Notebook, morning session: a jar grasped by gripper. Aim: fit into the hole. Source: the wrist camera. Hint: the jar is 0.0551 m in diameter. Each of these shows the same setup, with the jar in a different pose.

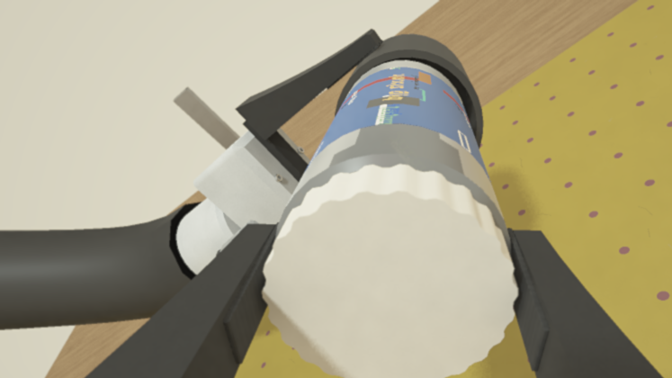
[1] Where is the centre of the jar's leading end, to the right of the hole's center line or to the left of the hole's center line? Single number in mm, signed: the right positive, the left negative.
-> -2.4
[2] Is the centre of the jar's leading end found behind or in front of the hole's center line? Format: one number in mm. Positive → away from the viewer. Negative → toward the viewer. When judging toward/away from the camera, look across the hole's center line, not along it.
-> -5.6
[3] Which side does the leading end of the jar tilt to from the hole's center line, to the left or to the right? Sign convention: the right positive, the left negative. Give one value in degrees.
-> 0
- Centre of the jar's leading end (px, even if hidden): (403, 126)
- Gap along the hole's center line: 11.1 mm

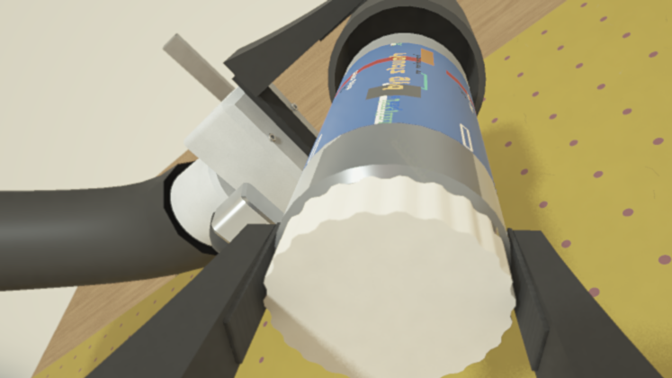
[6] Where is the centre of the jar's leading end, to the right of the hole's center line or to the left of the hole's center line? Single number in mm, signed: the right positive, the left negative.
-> -0.2
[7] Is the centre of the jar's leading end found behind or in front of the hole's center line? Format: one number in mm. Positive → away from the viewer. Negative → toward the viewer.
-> 1.9
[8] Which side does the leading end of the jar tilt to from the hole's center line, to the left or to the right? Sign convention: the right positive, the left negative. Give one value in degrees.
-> 0
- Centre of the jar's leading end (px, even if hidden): (405, 102)
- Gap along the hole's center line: 11.9 mm

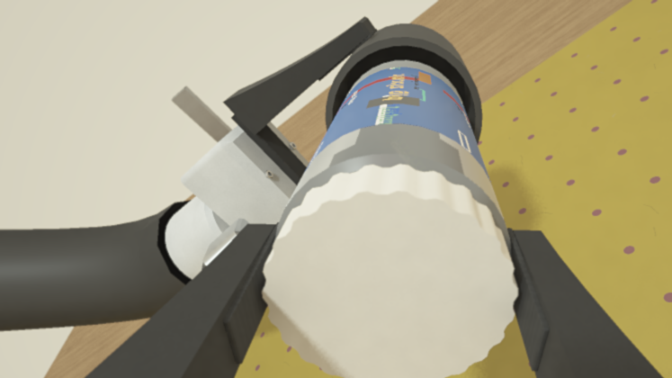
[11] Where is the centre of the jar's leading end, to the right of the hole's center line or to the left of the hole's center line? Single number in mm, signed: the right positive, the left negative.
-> 0.0
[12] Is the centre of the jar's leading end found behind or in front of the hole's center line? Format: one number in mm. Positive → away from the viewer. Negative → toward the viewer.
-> 0.0
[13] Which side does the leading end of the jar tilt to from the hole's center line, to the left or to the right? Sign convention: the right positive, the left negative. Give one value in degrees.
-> 0
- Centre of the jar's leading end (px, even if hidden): (403, 126)
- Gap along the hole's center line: 2.8 mm

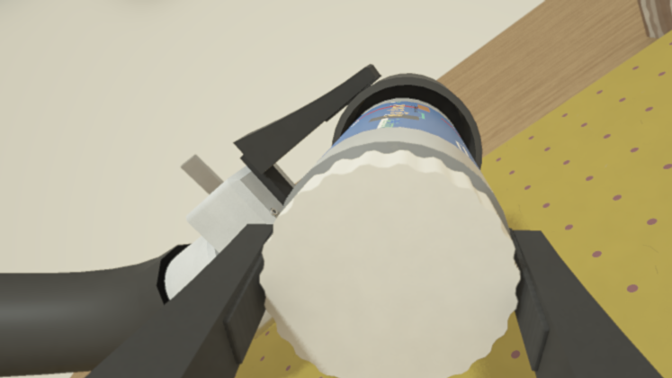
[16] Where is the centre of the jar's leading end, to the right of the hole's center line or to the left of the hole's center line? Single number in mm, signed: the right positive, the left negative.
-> -1.5
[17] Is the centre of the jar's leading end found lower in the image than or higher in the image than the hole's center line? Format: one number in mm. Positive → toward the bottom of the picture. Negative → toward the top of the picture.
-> 0.4
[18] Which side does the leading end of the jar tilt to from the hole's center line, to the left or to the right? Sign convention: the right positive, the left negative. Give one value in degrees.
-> 0
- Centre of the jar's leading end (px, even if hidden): (403, 161)
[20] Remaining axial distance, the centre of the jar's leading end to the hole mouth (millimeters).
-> Unclear when looking along the axis: roughly 0 to 16 mm. A look from the side would settle it.

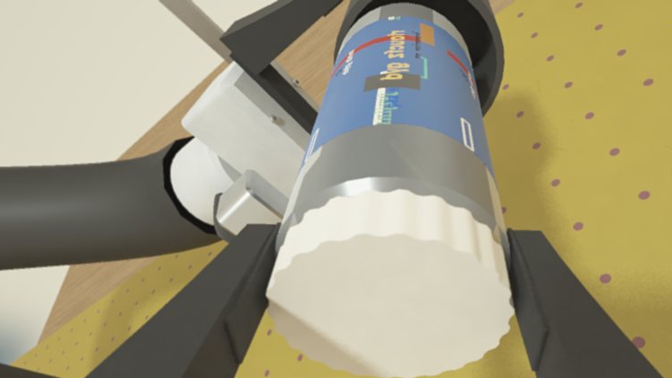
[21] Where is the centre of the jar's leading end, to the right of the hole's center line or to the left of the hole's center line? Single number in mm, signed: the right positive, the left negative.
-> -6.0
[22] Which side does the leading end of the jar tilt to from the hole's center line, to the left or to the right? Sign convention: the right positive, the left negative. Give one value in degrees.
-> 0
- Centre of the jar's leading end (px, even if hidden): (404, 76)
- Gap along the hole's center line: 3.4 mm

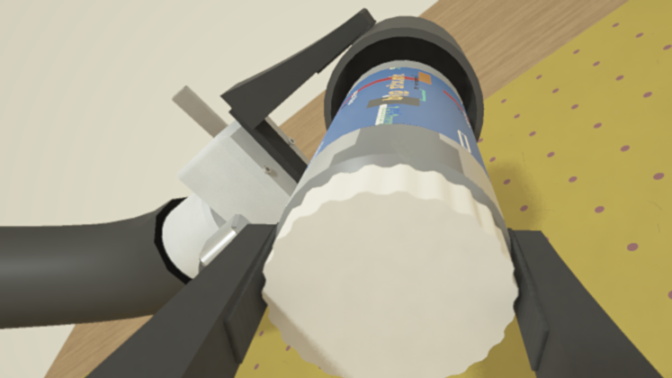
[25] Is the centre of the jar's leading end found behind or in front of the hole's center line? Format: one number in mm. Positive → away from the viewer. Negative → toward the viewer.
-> 3.6
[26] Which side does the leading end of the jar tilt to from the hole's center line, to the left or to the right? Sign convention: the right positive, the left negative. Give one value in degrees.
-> 0
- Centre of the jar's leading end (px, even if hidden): (403, 126)
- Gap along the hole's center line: 0.8 mm

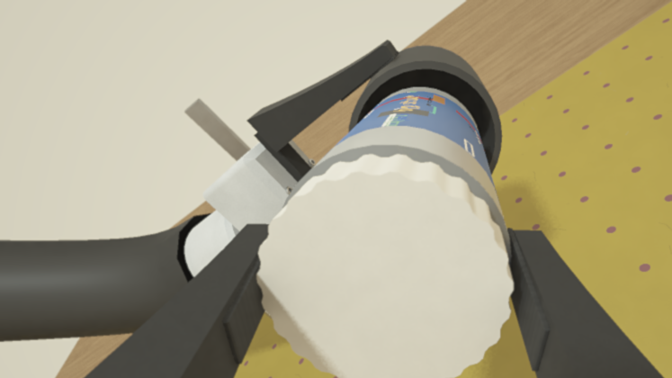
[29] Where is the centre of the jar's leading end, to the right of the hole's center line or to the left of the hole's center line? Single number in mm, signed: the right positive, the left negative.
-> -2.1
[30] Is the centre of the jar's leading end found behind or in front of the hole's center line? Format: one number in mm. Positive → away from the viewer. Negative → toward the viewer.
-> 2.0
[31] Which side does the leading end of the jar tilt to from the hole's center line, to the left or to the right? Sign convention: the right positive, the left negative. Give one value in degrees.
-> 3
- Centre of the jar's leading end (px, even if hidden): (420, 151)
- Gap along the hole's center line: 2.7 mm
